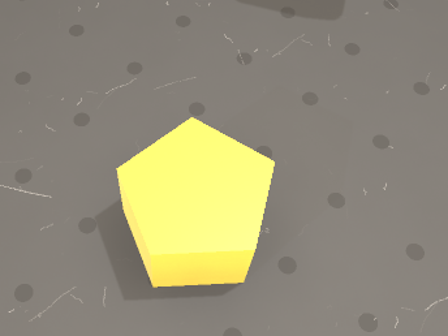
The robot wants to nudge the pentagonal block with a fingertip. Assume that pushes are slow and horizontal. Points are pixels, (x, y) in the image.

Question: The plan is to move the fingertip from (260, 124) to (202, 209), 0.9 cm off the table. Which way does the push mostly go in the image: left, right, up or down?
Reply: down

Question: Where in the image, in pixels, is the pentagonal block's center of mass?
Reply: (195, 209)

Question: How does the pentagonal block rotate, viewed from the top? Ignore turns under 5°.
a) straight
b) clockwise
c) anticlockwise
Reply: a
